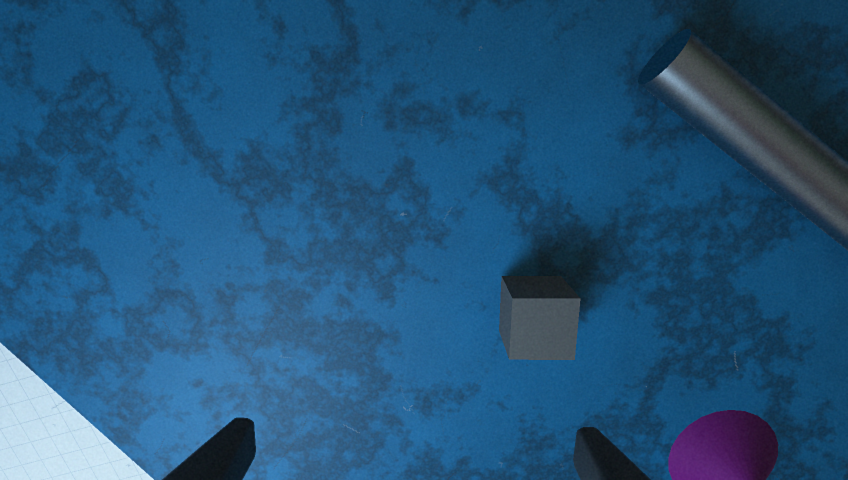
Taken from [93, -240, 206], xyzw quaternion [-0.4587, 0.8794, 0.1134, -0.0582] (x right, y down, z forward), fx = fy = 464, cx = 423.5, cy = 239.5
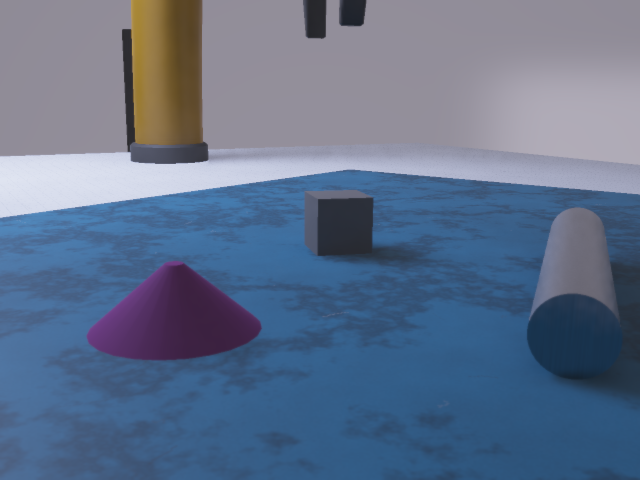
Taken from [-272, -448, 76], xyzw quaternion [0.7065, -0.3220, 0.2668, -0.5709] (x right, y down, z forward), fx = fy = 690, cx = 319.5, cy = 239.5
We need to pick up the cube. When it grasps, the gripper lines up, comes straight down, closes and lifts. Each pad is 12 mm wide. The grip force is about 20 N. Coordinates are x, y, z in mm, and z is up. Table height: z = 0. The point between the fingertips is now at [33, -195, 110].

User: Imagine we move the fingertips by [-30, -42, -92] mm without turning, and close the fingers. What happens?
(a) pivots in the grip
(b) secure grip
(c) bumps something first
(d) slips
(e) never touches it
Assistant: b

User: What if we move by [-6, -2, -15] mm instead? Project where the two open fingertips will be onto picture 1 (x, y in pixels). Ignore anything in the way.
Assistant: [293, 413] and [574, 421]

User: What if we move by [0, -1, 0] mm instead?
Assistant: [257, 435] and [577, 444]

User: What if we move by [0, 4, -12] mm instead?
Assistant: [259, 414] and [547, 422]

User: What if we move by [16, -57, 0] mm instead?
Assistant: [409, 255] and [765, 265]

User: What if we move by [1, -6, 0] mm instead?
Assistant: [272, 421] and [595, 429]

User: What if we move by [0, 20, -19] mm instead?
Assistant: [226, 425] and [494, 433]
